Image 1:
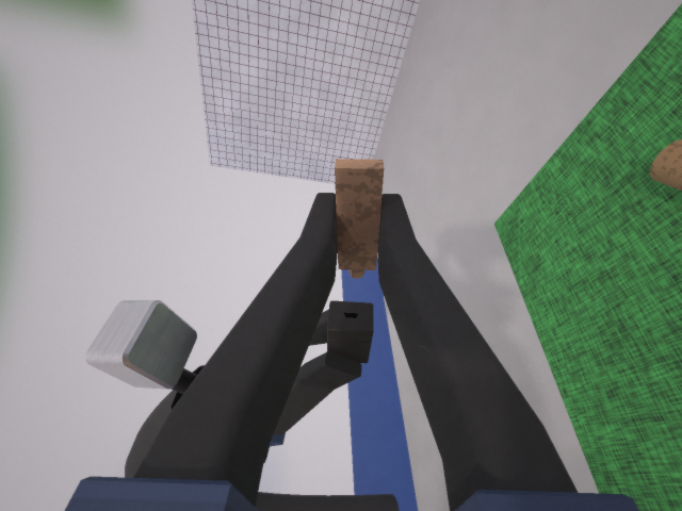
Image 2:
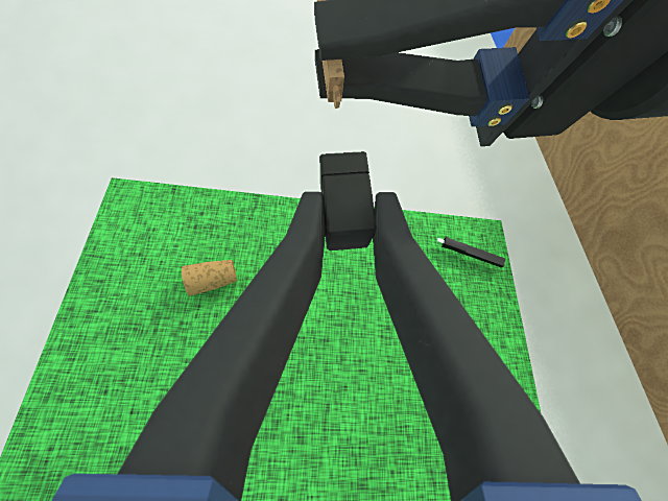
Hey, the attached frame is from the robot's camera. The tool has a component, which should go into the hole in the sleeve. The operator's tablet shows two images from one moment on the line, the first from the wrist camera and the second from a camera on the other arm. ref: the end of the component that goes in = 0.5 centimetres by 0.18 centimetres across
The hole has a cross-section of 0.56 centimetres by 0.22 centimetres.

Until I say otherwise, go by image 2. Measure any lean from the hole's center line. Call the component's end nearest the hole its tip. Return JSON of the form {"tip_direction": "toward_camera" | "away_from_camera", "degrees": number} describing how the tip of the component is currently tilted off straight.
{"tip_direction": "away_from_camera", "degrees": 3}
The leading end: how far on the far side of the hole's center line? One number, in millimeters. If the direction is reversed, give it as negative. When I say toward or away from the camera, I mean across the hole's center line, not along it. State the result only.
1.0
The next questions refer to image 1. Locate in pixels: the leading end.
(357, 276)
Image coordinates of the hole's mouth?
(351, 315)
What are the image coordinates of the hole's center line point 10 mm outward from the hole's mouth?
(352, 298)
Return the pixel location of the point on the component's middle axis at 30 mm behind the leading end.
(358, 194)
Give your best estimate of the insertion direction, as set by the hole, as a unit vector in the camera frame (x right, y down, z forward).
[-0.05, 0.70, 0.71]
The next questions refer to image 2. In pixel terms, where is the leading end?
(337, 105)
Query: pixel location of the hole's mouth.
(341, 167)
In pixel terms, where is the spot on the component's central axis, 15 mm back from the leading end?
(332, 65)
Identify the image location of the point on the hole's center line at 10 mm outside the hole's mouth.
(338, 138)
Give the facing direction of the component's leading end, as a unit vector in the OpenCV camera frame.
[0.13, 0.97, -0.18]
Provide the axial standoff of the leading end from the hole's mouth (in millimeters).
22.9 mm
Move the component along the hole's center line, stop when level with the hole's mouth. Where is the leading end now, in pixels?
(345, 168)
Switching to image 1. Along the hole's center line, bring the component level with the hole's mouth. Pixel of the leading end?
(353, 318)
